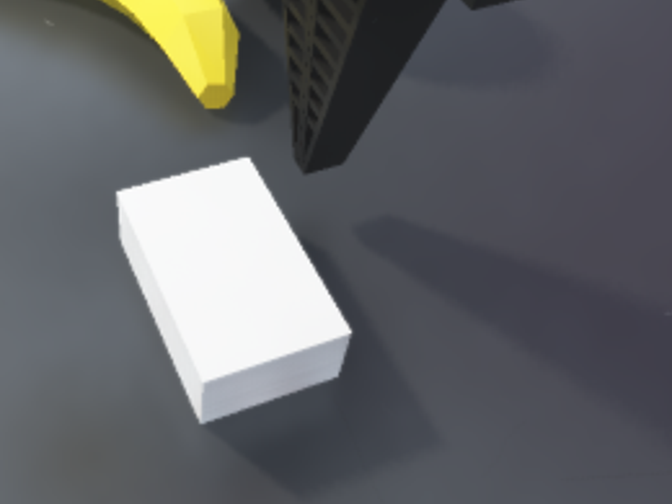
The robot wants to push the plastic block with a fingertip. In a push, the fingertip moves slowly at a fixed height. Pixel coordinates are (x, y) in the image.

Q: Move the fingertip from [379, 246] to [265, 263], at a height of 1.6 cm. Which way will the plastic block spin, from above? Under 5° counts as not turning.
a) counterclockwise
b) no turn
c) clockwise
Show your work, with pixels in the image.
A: In the image, it goes mostly left.
The center of mass is at [225, 282]. Projected to the push's height, it's at [226, 268].
The push's line passes through the center of mass.
Pushing left, through the center of mass, slides it with almost no turn.
Answer: b
